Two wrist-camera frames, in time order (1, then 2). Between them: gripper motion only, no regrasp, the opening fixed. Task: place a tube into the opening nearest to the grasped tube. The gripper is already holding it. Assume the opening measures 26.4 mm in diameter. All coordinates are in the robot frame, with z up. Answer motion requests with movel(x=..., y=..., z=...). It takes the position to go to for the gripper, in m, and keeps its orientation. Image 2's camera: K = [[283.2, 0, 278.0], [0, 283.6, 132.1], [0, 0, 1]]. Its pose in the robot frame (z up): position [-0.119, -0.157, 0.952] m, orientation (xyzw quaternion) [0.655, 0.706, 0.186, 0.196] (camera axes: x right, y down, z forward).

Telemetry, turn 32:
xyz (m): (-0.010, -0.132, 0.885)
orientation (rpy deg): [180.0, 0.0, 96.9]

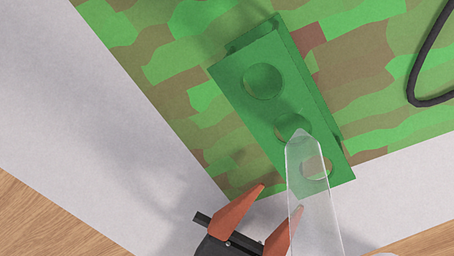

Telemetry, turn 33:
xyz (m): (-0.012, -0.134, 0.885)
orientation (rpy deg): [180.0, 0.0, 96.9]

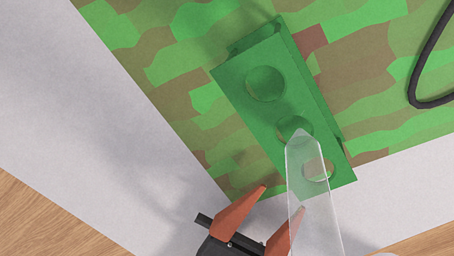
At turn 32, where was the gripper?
(-0.010, -0.132, 0.885)
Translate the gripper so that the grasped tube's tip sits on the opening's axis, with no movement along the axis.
movel(x=-0.008, y=-0.138, z=0.885)
